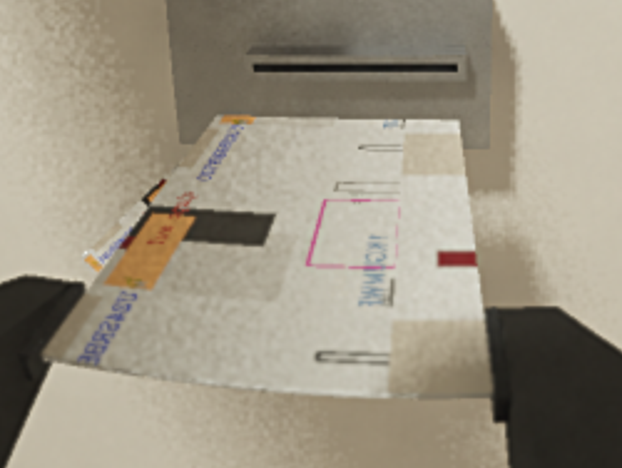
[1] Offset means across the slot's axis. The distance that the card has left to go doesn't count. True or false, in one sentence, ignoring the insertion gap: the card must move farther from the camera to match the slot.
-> False, it must not move farther from the camera.
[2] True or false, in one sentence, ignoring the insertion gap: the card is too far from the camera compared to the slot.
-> True, it is too far from the camera.
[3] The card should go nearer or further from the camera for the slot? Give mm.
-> Nearer, 1.4 mm.
